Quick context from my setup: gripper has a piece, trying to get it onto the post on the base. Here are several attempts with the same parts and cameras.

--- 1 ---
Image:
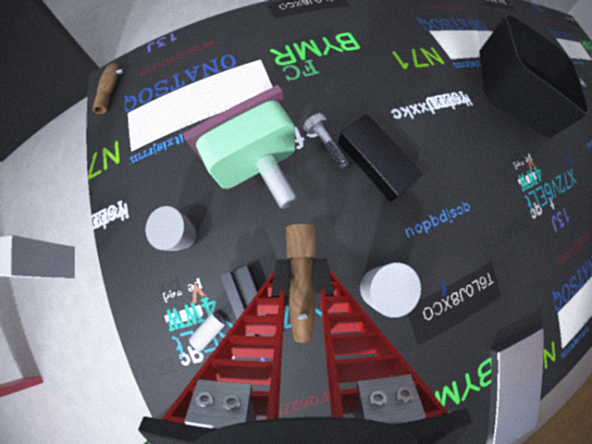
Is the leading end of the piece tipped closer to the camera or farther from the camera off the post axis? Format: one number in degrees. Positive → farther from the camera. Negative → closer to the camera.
+7
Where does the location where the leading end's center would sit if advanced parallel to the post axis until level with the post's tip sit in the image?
(289, 207)

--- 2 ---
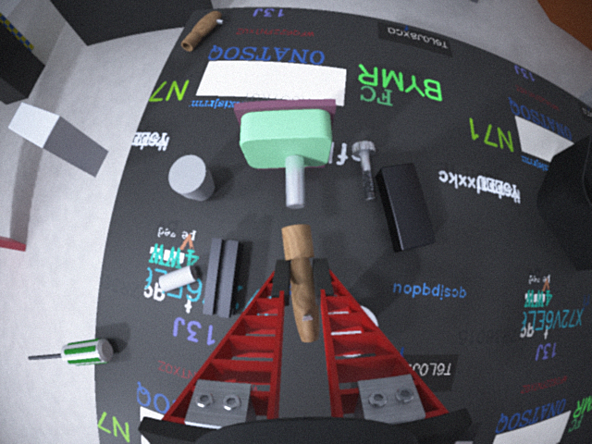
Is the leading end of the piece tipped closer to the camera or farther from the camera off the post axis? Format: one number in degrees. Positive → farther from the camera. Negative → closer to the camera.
0
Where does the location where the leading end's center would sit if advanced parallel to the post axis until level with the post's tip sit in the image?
(295, 206)

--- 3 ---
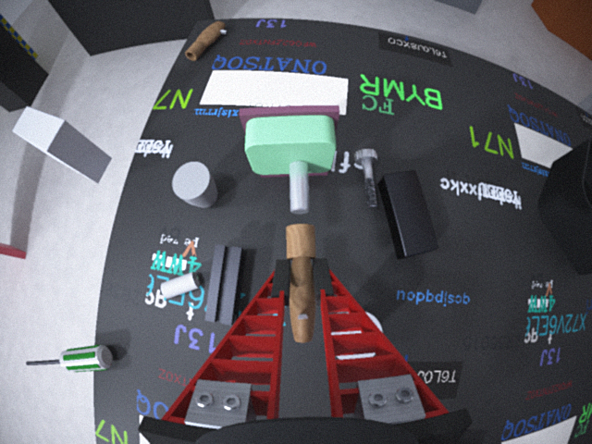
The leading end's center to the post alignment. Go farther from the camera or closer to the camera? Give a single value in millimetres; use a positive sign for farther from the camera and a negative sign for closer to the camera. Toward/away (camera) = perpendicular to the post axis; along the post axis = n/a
0
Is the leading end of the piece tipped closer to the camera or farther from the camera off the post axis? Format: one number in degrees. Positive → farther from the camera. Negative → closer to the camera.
0
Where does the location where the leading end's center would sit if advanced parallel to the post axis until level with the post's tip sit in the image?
(300, 211)

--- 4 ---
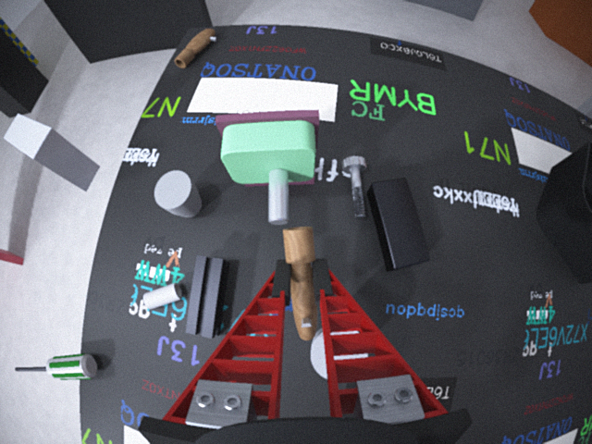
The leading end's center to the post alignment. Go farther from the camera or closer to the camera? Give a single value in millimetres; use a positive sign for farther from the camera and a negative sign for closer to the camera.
0
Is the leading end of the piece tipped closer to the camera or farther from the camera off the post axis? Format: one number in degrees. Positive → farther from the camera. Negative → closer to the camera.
-20
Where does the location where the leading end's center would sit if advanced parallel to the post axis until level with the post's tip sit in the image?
(297, 221)

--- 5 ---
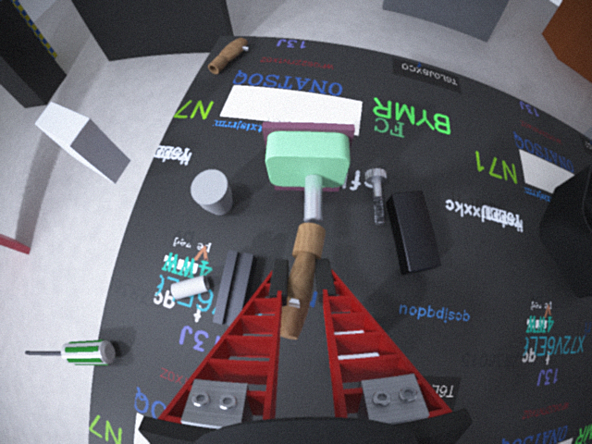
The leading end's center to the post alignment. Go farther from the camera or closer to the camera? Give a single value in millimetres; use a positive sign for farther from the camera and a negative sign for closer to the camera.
+5
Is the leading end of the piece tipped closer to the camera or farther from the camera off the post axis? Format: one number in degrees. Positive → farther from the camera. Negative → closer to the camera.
+12
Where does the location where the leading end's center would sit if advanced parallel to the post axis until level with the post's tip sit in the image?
(312, 219)

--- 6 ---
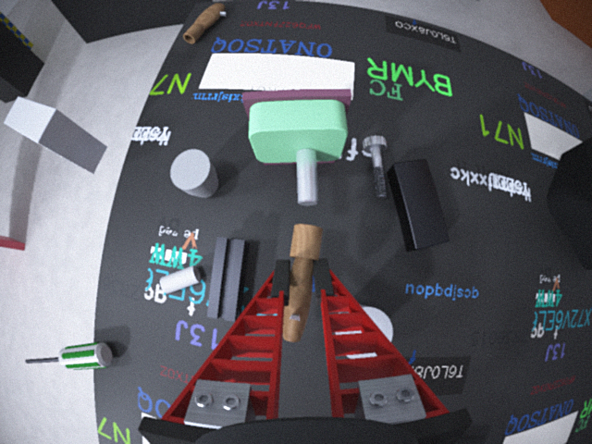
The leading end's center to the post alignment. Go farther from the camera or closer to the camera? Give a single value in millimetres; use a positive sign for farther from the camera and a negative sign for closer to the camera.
-10
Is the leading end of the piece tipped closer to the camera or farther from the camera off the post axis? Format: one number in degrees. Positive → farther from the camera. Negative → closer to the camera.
+1
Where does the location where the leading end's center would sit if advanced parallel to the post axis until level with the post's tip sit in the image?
(308, 207)
